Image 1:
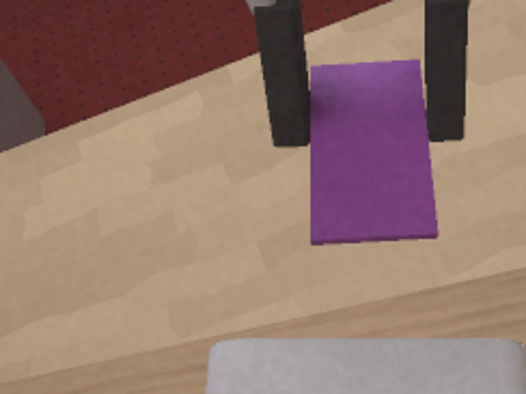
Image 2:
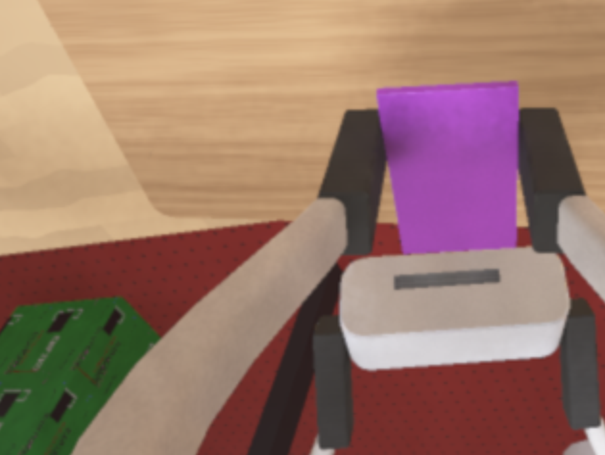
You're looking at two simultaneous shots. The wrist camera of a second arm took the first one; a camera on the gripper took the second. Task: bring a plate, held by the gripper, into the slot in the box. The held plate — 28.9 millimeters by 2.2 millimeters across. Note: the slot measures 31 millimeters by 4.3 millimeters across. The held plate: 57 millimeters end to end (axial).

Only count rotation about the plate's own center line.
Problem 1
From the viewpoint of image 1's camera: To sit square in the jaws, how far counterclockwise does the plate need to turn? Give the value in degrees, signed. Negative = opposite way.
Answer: 1
